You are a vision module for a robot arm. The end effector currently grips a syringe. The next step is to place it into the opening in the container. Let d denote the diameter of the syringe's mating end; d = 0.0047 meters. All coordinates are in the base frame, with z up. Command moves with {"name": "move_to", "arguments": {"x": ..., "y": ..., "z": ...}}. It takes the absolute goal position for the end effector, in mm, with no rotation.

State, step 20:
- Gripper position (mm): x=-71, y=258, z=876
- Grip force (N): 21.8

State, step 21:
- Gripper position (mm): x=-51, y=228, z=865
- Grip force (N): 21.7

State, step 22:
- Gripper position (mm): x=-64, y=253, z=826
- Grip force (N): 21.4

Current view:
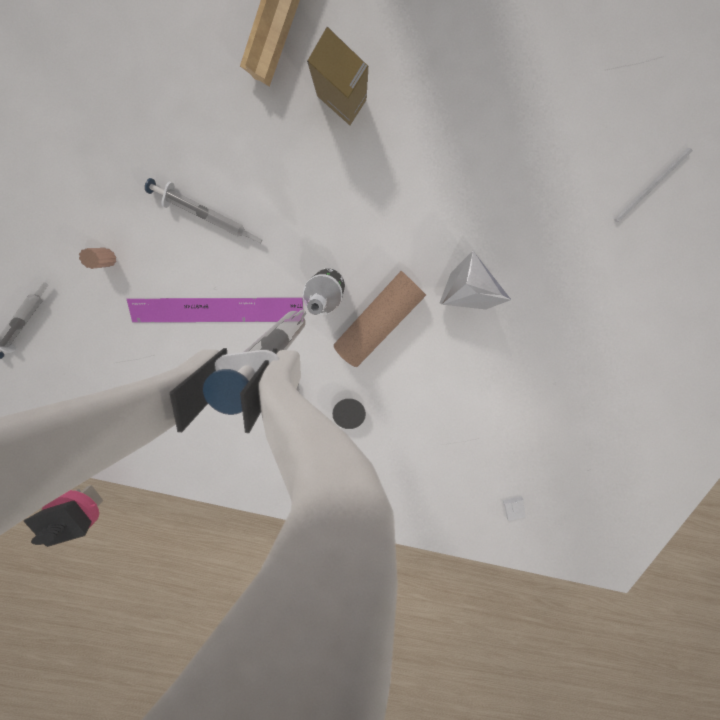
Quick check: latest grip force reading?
21.4 N

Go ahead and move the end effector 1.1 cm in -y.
{"name": "move_to", "arguments": {"x": -64, "y": 242, "z": 826}}
